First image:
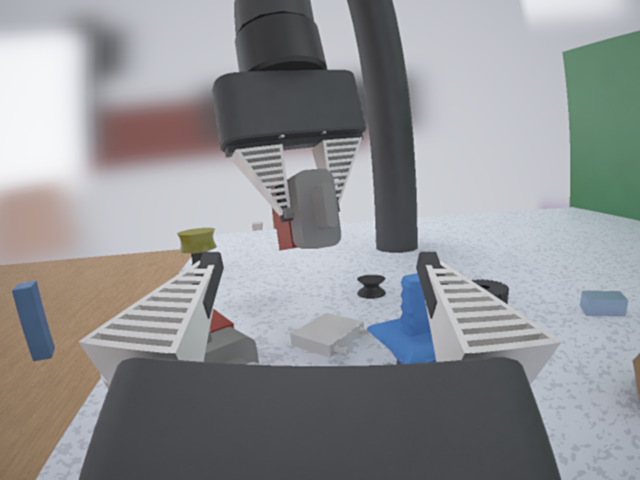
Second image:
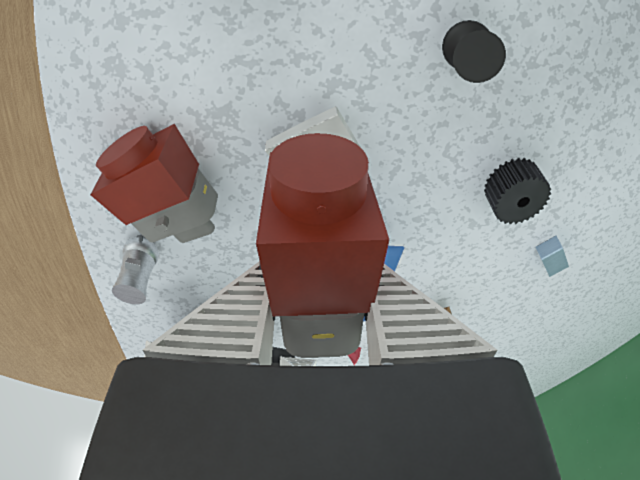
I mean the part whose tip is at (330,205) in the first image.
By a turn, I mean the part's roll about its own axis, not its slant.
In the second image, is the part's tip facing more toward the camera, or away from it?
away
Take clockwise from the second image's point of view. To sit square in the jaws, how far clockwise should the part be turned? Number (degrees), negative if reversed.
+2.7
